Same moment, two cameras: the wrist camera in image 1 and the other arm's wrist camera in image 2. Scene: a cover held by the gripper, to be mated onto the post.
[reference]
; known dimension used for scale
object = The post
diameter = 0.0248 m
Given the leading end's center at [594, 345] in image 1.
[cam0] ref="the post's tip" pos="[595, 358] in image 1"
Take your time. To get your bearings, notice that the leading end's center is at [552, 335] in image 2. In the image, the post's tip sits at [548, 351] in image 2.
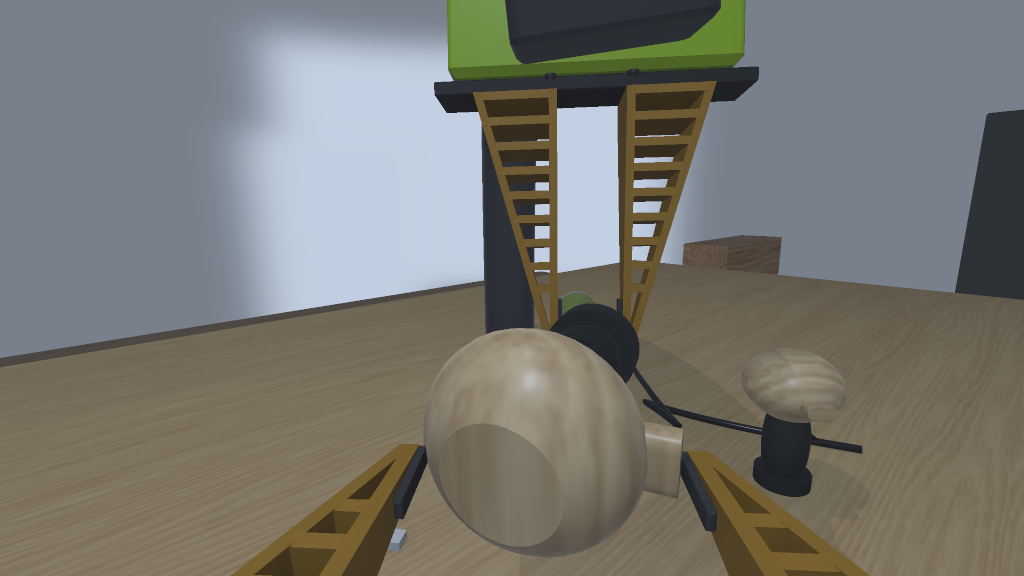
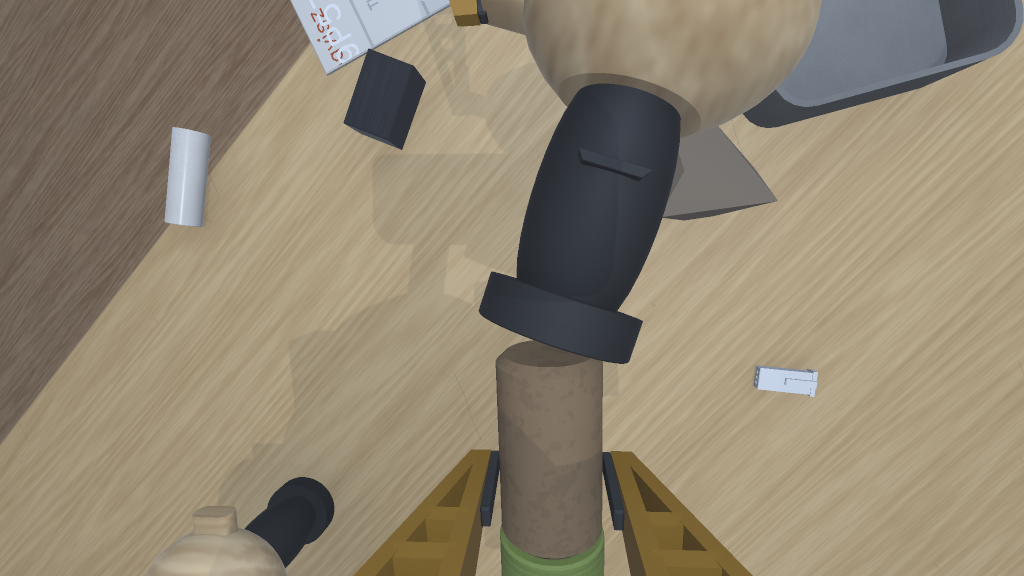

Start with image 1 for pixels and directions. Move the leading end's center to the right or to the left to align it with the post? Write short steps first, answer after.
Leading end at [594, 345], post at [595, 358]
Gap along the axis ≈ 6.0 mm
Pushed straight on, it lands at [593, 341]
Its miss has a component of 2.6 px to the left
Scale that way ≈ 2.55 px/mm
Offset = 2.6 / 2.55 = 1.0 mm
=> Right
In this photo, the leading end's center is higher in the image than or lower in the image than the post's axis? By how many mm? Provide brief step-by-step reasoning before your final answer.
Leading end at [594, 345], post at [595, 358]
Gap along the axis ≈ 6.0 mm
Pushed straight on, it lands at [593, 341]
Its miss has a component of 17.0 px toward the top of the picture
Scale that way ≈ 2.46 px/mm
Offset = 17.0 / 2.46 = 6.9 mm
=> Higher, 6.9 mm
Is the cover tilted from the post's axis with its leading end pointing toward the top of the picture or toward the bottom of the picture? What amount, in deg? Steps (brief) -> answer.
Leading end at [594, 345]
50 mm back along its center line: [553, 405]
If it were straight, that would be at [612, 385]
The difference has a component of 24.9 px toward the bottom of the picture
At about 3.43 px/mm, that's 24.9 / 3.43 = 7.3 mm
Its tail end leans asin(7.3 / 50) = 8° that way, so its leading end points toward the top of the picture
=> Up, 8°
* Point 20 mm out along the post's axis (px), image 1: [601, 373]
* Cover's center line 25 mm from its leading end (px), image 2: [589, 224]
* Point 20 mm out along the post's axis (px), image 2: [546, 266]
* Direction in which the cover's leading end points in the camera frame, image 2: [-0.31, 0.95, 0.06]
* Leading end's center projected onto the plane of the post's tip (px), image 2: [552, 361]
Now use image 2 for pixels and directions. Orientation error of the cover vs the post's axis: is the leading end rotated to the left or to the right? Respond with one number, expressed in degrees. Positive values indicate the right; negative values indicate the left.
-19
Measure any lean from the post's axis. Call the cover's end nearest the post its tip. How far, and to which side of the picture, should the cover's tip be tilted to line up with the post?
19° to the right
